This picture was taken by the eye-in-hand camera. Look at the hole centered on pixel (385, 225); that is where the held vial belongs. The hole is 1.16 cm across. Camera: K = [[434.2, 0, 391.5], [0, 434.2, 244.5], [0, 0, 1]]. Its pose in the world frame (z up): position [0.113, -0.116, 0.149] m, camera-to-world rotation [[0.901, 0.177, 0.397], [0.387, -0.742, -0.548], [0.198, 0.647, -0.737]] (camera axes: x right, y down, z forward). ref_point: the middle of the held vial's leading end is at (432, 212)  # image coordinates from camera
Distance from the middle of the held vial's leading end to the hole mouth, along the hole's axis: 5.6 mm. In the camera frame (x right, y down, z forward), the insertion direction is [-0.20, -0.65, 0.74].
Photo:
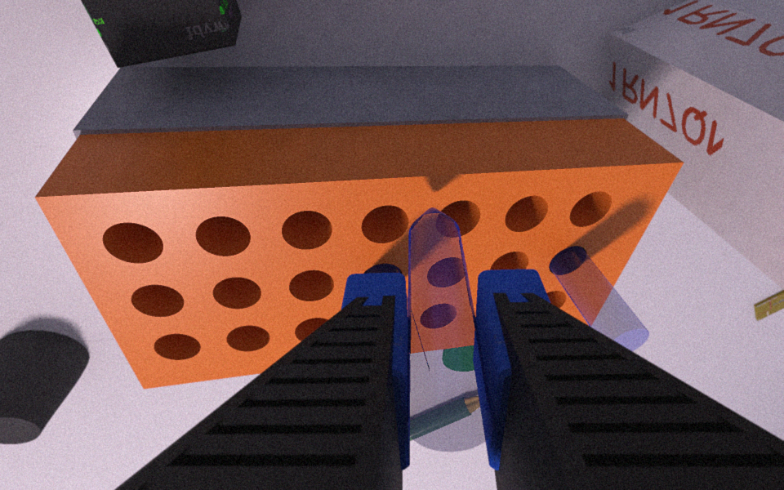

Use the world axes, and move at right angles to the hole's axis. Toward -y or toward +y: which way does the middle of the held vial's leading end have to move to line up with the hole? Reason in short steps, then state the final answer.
Move to the right ≈ -11.3 mm, along [0.76, 0.65, 0.00]
Move further from the camera ≈ 3.2 mm, along [0.65, -0.76, 0.00]
y: -11.3 × 0.65 + 3.2 × -0.76 = -9.8 mm
So: -y

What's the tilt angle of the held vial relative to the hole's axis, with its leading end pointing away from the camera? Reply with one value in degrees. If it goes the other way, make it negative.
+12

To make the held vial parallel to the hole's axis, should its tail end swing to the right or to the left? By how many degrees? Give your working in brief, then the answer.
Leading end at (432, 212)
50 mm back along its center line: (448, 402)
If it were straight, that would be at (527, 423)
The difference has a component of 67.0 px to the left
At about 7.43 px/mm, that's 67.0 / 7.43 = 9.0 mm
Its tail end leans asin(9.0 / 50) = 10° that way, so its leading end points to the right
So: 10° right

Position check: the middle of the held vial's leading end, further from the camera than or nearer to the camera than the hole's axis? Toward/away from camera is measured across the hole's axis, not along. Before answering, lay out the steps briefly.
Leading end at (432, 212), hole at (385, 225)
Gap along the axis ≈ 5.6 mm
Pushed straight in, it lands at (426, 198)
Its miss has a component of 10.4 px nearer to the camera
Scale that way ≈ 3.27 px/mm
Offset = 10.4 / 3.27 = 3.2 mm
So: Nearer

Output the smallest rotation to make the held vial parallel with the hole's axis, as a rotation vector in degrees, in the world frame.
[2, 15, 0]

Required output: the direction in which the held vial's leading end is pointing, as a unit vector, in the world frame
[0.26, -0.03, -0.96]

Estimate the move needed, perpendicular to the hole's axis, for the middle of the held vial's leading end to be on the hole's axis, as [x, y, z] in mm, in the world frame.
[-6.5, -9.8, 0.0]

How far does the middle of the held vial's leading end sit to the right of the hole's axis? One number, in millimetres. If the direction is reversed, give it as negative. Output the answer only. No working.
+11.3

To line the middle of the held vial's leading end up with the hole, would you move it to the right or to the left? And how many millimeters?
11.3 mm left

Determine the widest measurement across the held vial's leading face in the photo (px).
12

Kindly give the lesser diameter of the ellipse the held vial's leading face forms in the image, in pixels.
10

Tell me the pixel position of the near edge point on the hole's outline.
(377, 207)

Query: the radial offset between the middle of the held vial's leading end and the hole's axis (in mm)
11.7
